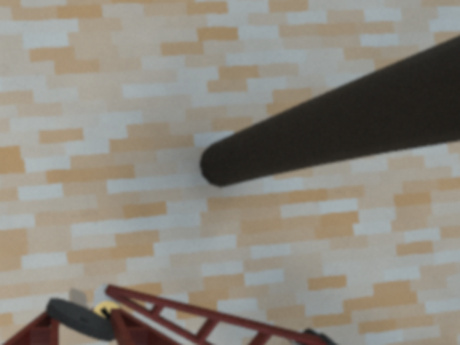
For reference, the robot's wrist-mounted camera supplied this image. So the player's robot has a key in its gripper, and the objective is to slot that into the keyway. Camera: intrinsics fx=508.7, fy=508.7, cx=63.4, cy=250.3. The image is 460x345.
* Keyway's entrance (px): [107, 315]
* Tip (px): [77, 292]
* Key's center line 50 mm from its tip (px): [81, 320]
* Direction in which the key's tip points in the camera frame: [-0.01, -0.12, 0.99]
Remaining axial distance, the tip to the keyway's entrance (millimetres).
Unclear at this size: probably 0 to 22 mm. A closer look would settle it.
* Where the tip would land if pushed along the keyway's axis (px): [78, 287]
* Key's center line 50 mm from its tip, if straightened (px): [70, 327]
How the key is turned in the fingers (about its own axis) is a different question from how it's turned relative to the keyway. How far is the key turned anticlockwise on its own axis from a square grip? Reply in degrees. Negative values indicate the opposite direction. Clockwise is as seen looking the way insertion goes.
-23
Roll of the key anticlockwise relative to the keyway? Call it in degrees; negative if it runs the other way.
+24
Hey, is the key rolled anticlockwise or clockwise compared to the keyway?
Anticlockwise
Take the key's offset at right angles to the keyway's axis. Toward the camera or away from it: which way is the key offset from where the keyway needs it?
Toward
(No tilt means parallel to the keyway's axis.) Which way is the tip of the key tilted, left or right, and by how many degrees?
Left, 4 degrees
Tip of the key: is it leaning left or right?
Left.
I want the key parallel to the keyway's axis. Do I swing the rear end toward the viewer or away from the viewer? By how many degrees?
Away, 3°
